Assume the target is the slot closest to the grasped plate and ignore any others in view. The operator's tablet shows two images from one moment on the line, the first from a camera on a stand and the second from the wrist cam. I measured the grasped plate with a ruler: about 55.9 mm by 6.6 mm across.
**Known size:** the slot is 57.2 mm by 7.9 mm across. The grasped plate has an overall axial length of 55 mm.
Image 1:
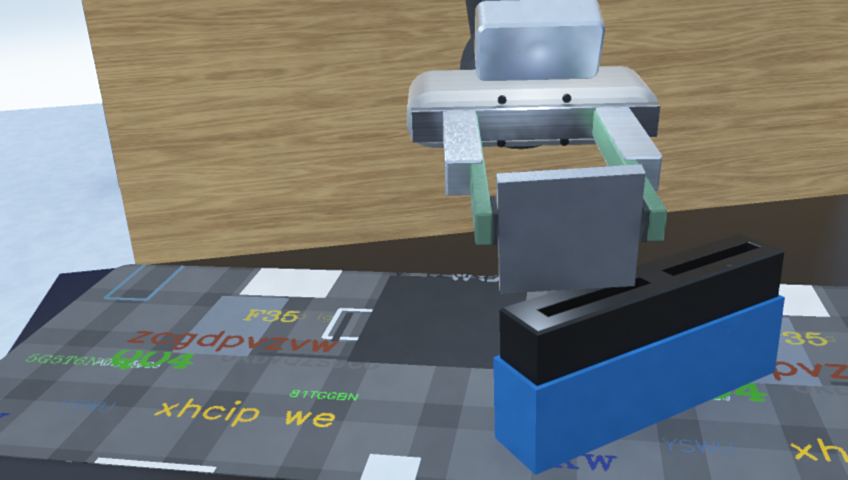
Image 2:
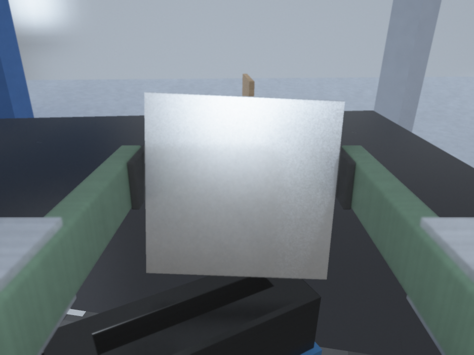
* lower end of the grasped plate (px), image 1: [565, 285]
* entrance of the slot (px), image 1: [595, 295]
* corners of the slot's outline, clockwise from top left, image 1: [536, 309], [639, 276], [652, 282], [548, 317]
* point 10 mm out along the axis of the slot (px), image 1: [596, 274]
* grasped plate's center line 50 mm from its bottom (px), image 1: [569, 183]
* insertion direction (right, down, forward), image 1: [0.05, 0.92, 0.38]
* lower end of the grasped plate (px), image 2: [236, 271]
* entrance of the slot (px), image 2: [190, 307]
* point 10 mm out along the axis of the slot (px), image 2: [189, 282]
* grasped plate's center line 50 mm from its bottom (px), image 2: [244, 112]
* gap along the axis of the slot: 0.9 cm
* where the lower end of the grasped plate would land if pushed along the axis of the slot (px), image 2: [236, 293]
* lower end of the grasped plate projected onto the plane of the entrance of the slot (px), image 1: [565, 304]
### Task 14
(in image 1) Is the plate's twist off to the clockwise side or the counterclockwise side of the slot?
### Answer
clockwise
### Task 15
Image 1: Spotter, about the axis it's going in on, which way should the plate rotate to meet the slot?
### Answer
Counterclockwise
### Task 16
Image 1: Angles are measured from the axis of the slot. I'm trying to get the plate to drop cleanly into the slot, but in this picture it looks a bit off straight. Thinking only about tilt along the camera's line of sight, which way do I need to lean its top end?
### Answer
Away from the camera
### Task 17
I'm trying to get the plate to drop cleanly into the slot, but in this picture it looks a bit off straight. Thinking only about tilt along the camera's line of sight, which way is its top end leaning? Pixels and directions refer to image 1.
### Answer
Toward the camera
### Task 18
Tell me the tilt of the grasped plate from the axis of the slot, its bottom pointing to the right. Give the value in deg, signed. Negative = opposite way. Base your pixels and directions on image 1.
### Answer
-1
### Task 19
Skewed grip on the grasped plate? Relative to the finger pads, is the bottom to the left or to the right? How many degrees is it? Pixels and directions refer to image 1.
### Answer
right, 3°
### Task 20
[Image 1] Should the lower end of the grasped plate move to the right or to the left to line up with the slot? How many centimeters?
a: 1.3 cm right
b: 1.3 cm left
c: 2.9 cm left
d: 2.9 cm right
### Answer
a
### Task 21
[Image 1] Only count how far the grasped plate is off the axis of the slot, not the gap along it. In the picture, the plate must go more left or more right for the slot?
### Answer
More right
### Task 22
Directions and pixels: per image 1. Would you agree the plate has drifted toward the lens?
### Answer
Yes
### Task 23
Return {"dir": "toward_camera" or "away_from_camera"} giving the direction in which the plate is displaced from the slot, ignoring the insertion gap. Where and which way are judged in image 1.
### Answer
{"dir": "toward_camera"}
